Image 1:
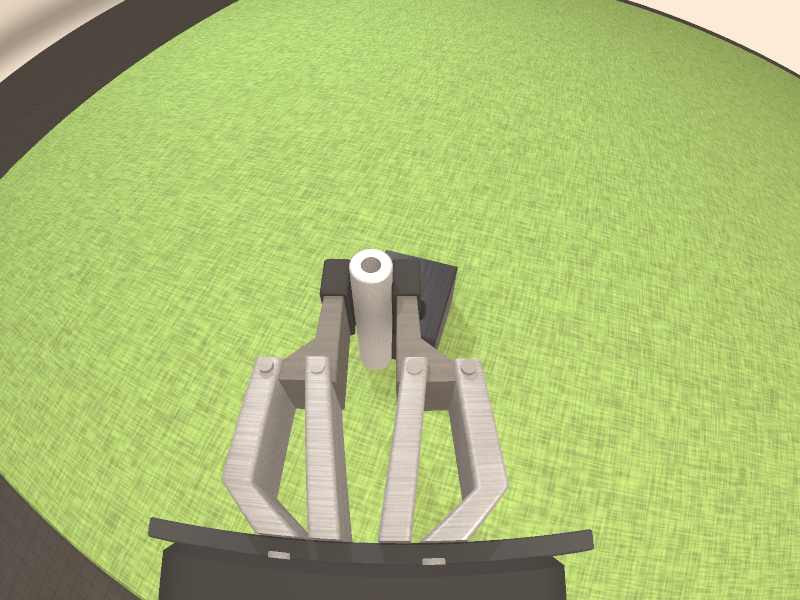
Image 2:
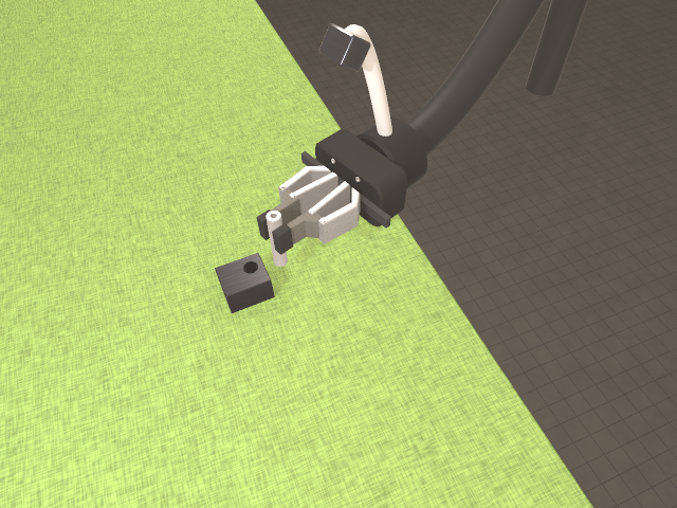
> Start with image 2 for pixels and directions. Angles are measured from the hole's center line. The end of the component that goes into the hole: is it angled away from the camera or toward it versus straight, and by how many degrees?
Toward the camera, 2°

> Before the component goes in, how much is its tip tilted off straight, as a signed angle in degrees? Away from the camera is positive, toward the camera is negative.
-2°

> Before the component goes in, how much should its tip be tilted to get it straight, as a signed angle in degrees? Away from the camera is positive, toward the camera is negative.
+2°

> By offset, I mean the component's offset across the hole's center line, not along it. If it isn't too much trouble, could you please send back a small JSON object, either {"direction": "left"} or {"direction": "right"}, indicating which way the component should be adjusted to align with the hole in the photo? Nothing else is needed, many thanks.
{"direction": "left"}

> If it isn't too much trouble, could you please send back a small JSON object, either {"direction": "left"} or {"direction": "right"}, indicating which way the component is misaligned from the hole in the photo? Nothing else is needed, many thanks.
{"direction": "right"}
